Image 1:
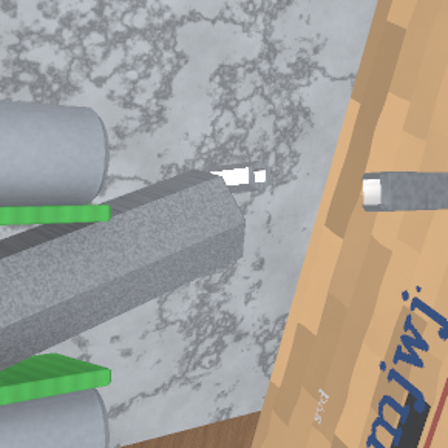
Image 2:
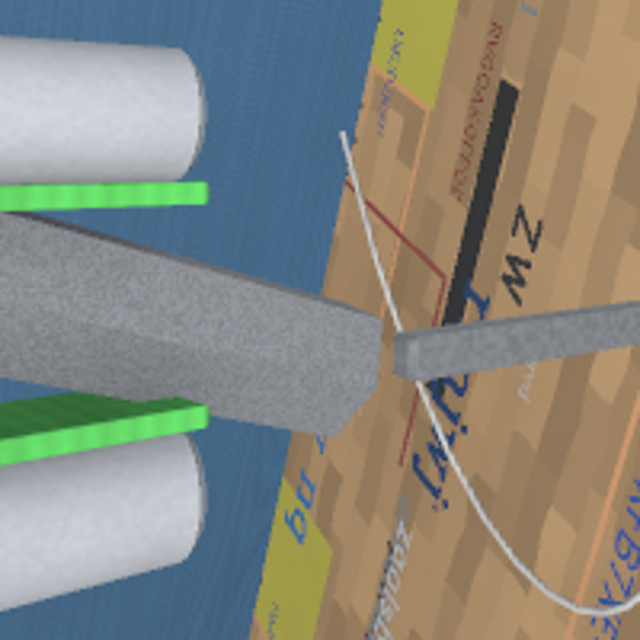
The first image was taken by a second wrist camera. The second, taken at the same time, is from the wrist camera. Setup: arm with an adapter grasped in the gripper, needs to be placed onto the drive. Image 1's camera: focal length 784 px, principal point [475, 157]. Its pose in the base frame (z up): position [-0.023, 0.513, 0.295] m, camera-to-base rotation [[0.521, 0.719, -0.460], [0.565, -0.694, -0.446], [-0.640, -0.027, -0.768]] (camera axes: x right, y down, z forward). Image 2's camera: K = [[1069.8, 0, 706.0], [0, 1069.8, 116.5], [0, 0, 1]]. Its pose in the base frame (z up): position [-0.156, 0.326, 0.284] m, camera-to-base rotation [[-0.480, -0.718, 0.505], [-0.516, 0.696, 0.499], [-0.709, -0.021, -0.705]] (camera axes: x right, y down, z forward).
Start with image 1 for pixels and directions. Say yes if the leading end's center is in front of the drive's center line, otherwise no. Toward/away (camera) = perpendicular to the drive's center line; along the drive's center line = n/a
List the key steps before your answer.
Image 1: leading end at [220, 212], drive at [371, 191]
Image 2: leading end at [343, 369], drive at [400, 357]
Let g be the gap along the axis, d the offset away from image 1's camera, and s the offset downward in image 1
s ≈ 2.7 mm
In image 1 it looks 23.6 mm out along the axis: 0.74 g + 0.68 d - 0.01 s = 23.6
In image 2 it looks 6.4 mm out along the axis: 0.88 g - 0.47 d - 0.09 s = 6.4
Solving: g = 16.5 mm, d = 16.8 mm
Final answer: no
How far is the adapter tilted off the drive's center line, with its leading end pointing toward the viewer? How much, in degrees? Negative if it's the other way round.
6
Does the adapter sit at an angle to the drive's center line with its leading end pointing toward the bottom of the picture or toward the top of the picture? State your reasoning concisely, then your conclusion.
Leading end at [220, 212]
30 mm back along its center line: [17, 296]
If it were straight, that would be at [10, 218]
The difference has a component of 79.9 px toward the bottom of the picture
At about 7.77 px/mm, that's 79.9 / 7.77 = 10.3 mm
Its tail end leans asin(10.3 / 30) = 20° that way, so its leading end points toward the top of the picture
Final answer: up
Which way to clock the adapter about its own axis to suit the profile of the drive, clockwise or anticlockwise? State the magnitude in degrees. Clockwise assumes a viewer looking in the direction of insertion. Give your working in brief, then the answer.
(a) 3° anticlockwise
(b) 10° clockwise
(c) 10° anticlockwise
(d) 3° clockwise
Across its leading end, its midline runs from [209, 171] to [230, 251]
Matched to the drive, that would run from [205, 171] to [233, 252]
So it's rolled about 10° clockwise
Final answer: c
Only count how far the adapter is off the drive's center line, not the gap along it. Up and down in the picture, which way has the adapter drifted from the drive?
Down
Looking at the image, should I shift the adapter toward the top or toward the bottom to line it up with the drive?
Shift it toward the top of the image.
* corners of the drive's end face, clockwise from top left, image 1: [360, 176], [382, 174], [383, 208], [361, 208]
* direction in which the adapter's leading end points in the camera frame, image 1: [0.67, -0.32, 0.67]
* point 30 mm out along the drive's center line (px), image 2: [169, 392]
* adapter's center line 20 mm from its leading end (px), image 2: [179, 330]
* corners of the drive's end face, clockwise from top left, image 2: [390, 336], [409, 340], [410, 378], [391, 374]
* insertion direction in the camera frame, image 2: [0.71, 0.02, 0.70]
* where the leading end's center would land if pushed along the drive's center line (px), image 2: [467, 350]
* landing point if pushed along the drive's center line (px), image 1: [305, 209]
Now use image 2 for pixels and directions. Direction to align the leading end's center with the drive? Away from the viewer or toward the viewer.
away
